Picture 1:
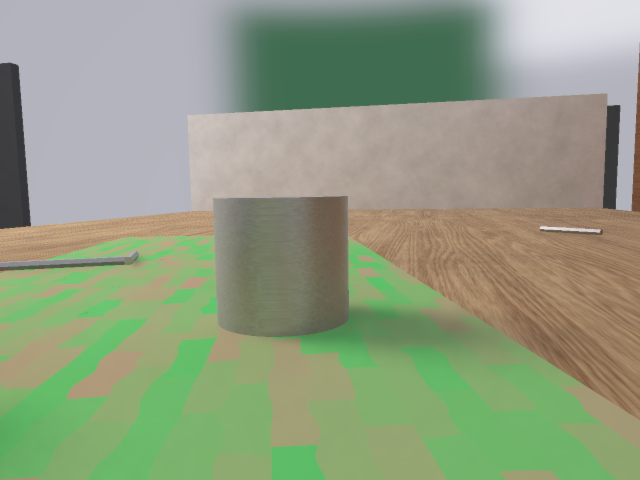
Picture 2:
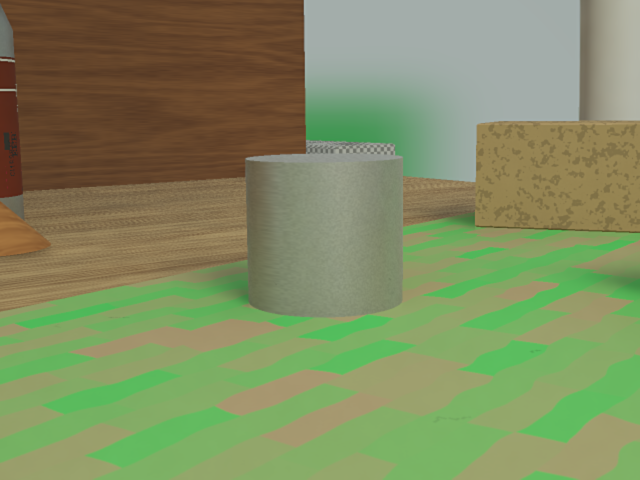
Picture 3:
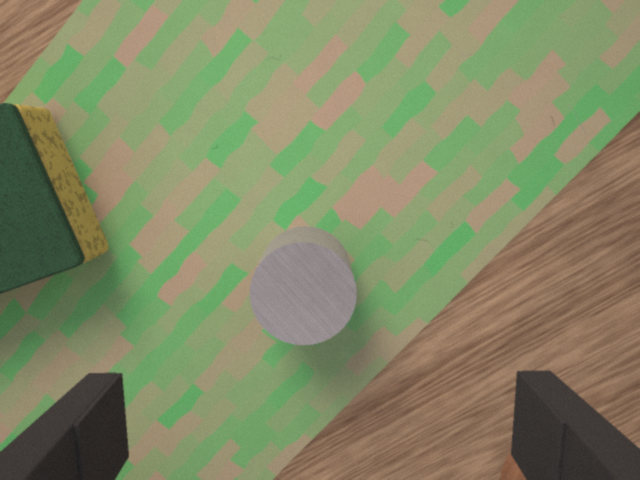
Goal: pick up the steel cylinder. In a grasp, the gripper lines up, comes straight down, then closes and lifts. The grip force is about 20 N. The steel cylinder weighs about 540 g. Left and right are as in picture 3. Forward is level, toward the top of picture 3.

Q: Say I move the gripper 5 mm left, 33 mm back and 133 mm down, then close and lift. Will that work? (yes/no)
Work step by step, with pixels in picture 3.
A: Open fingertips: (222, 334) and (395, 334)
Their height above the table: 18 mm
Way in: clear.
The fingers overlap it by 24 mm from their tips.
They meet a corner or a slope.
That's too steep for friction to hold.
Answer: no
